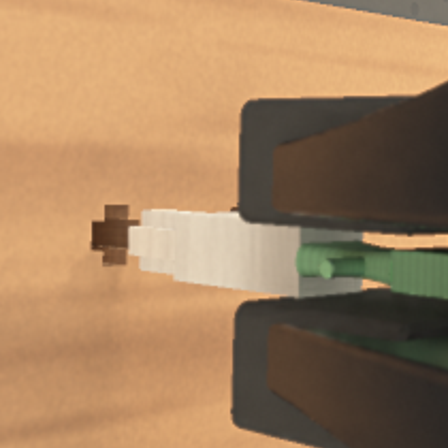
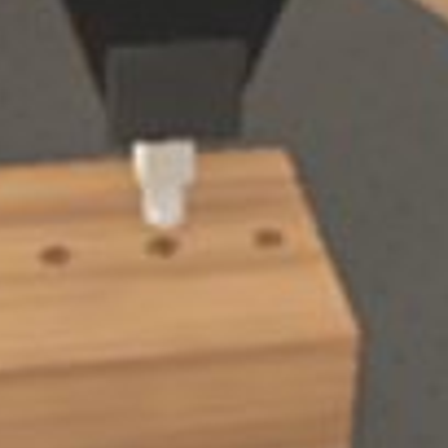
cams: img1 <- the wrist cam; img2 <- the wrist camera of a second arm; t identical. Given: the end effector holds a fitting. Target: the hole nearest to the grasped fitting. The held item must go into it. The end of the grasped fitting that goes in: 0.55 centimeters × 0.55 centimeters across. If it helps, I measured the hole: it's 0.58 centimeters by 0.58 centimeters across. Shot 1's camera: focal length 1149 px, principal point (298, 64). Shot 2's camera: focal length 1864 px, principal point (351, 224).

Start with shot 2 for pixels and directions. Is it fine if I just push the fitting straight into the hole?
Yes. It's lined up and straight, so push it straight in.
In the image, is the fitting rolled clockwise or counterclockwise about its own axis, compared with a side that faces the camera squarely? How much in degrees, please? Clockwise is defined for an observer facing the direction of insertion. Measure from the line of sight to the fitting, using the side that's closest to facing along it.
Can't tell exactly from this view: somewhere between 30.0° clockwise and 22.0° counterclockwise. I'd look again from closer, or from another side.
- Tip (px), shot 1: (151, 239)
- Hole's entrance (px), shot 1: (115, 235)
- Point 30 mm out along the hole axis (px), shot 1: (352, 259)
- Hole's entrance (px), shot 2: (163, 246)
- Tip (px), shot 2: (163, 218)
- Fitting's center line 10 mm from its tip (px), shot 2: (164, 164)
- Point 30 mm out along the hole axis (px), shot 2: (164, 81)
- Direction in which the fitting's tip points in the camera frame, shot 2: [-0.07, 0.83, 0.55]
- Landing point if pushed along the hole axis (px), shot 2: (163, 246)
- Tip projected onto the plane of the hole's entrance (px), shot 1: (115, 235)
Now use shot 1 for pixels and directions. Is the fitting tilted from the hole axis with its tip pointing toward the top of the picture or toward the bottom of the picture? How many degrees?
Up, 0.1°
